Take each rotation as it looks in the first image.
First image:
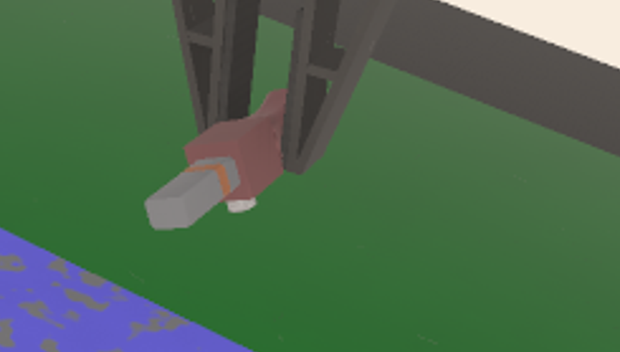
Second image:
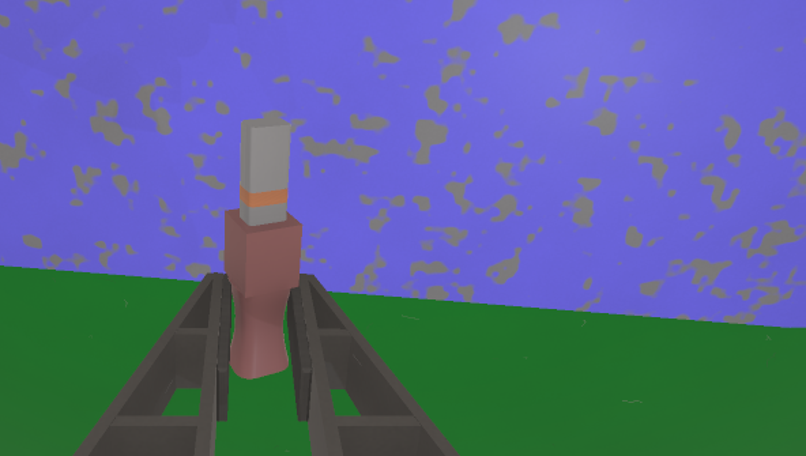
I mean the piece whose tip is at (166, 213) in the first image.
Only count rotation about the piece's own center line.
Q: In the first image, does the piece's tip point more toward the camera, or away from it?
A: Toward

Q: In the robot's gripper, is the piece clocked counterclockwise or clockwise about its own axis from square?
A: Counterclockwise
